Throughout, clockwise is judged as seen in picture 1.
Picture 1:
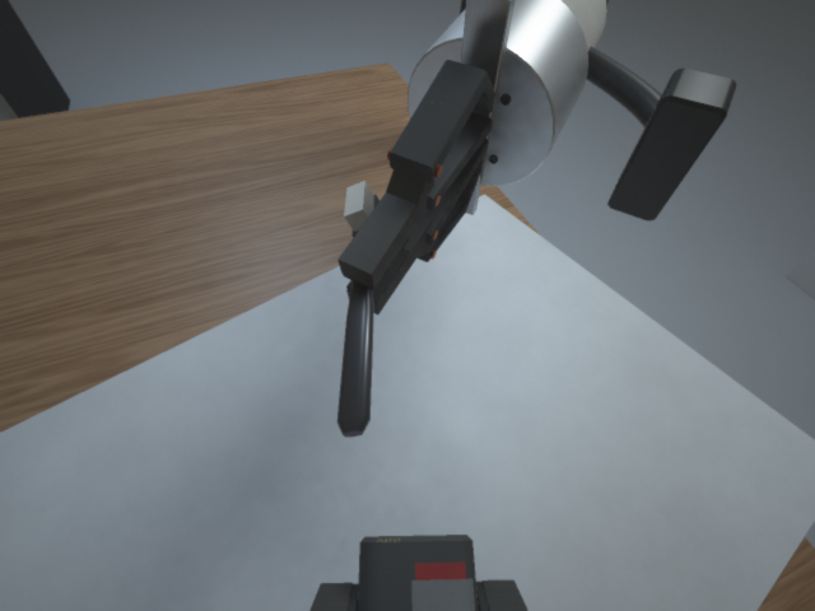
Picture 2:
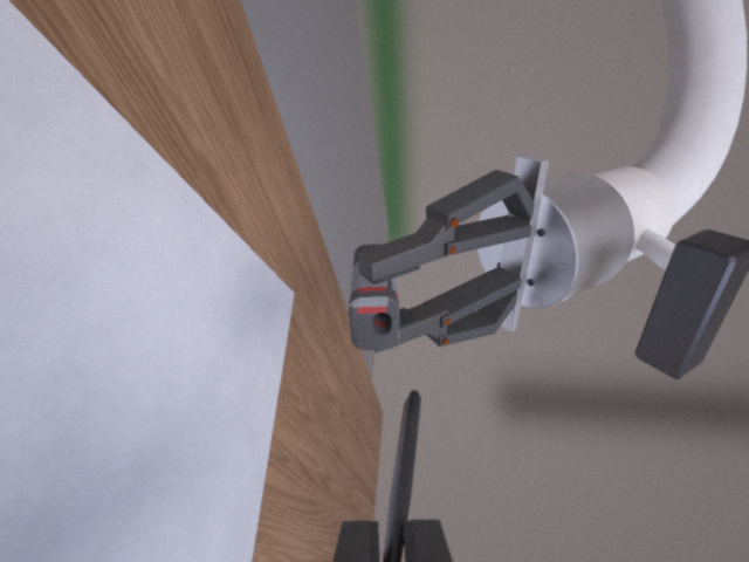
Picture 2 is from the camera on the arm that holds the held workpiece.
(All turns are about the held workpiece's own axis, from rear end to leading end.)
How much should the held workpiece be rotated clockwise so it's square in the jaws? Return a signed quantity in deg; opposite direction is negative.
22

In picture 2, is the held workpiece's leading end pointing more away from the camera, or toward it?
away
